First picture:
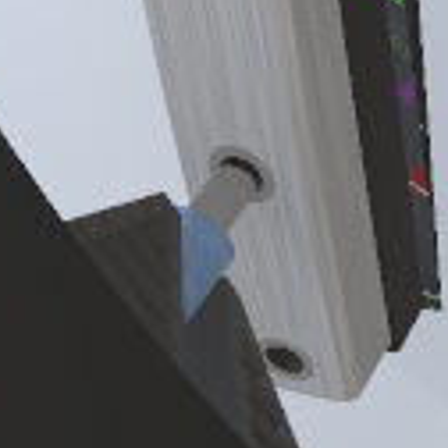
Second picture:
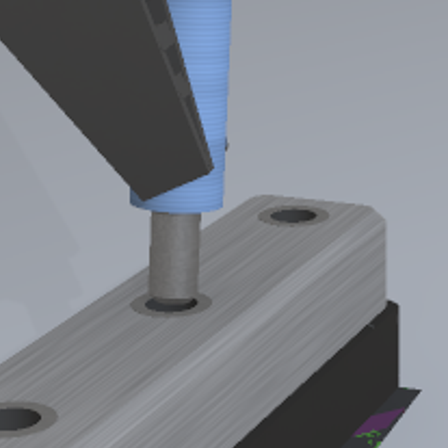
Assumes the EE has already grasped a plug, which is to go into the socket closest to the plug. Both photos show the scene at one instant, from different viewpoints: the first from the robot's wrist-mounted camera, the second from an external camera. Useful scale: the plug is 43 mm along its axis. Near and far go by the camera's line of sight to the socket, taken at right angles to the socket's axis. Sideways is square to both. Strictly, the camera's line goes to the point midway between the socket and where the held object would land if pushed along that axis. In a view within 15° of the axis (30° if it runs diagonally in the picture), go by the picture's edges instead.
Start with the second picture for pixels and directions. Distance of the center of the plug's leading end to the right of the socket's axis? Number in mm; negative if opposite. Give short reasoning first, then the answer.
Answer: Tip at [172, 300], socket at [171, 303]
Gap along the axis ≈ 0.4 mm
Pushed straight in, it lands at [172, 303]
Its miss has a component of 1.5 px to the right
Scale that way ≈ 9.04 px/mm
Offset = 1.5 / 9.04 = 0.2 mm
So: 0.2

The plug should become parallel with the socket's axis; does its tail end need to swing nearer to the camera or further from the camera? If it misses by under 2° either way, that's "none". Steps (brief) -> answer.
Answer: If it were straight, the plug would be seen about 71° from end-on
It's seen about 76° from end-on
Its tail end leans 76 - 71 = 5° further from the camera, so its tip points nearer to the camera
So: Nearer

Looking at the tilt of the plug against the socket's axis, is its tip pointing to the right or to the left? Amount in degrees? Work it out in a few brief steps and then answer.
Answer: Tip at [172, 300]
30 mm back along its center line: [183, 33]
If it were straight, that would be at [164, 37]
The difference has a component of 18.7 px to the right
At about 9.32 px/mm, that's 18.7 / 9.32 = 2.0 mm
Its tail end leans asin(2.0 / 30) = 4° that way, so its tip points to the left
So: Left, 4°
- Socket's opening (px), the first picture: [241, 174]
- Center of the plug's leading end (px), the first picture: [239, 177]
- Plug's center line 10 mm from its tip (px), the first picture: [199, 230]
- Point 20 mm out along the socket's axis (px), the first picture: [154, 271]
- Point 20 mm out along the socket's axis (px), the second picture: [165, 130]
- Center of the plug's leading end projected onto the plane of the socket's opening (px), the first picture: [240, 175]

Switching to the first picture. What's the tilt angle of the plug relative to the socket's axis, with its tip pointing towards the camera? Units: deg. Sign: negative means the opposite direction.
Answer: 6

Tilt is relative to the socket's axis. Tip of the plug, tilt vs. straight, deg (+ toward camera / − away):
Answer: 6°
